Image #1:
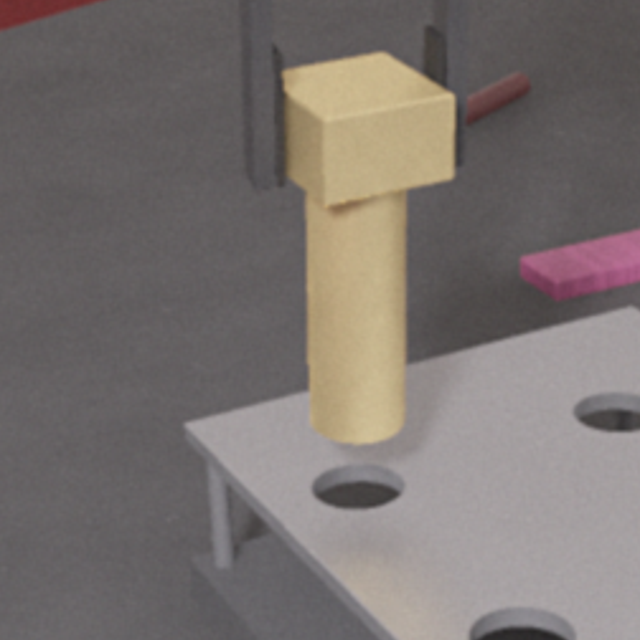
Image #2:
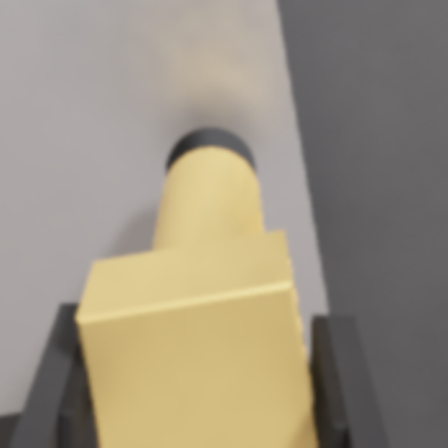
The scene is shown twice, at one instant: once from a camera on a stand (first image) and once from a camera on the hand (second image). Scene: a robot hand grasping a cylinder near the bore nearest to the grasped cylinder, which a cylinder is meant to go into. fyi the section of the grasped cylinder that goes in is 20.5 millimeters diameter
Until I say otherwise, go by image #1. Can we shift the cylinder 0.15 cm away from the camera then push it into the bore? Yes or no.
No. Swing the cylinder's rear end 2.5° away from the camera, pivoting on its tip. Then make that move, and slide it straight in.
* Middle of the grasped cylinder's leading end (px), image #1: (357, 419)
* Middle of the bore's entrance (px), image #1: (358, 486)
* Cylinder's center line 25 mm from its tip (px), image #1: (356, 317)
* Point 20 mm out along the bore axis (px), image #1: (354, 406)
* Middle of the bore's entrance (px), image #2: (210, 171)
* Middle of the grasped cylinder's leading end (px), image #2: (211, 196)
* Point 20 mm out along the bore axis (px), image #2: (211, 209)
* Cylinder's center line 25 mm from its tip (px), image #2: (209, 245)
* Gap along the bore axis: 1.75 cm
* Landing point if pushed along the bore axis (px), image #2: (210, 165)
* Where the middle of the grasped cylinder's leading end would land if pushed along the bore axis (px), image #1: (360, 489)
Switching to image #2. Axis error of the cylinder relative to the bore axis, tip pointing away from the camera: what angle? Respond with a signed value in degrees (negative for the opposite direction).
2.9
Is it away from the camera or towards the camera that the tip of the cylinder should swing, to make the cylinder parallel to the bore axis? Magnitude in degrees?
2.9° towards
